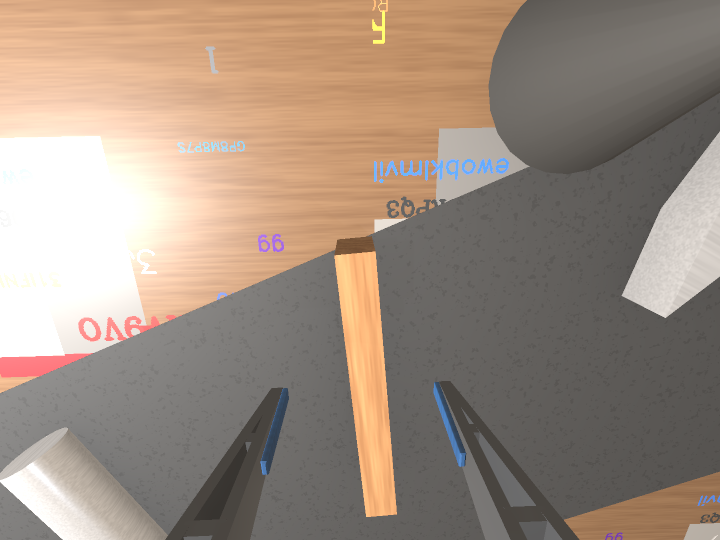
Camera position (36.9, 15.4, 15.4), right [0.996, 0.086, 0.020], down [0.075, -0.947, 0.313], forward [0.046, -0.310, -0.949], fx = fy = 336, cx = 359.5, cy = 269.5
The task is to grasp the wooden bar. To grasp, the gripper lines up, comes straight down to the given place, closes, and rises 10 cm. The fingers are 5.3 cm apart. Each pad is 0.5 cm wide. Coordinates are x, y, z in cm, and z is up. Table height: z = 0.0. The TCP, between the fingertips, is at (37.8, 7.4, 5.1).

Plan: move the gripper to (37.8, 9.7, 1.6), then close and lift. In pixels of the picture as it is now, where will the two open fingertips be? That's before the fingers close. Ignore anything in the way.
(304, 297) and (423, 293)

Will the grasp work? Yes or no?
Yes
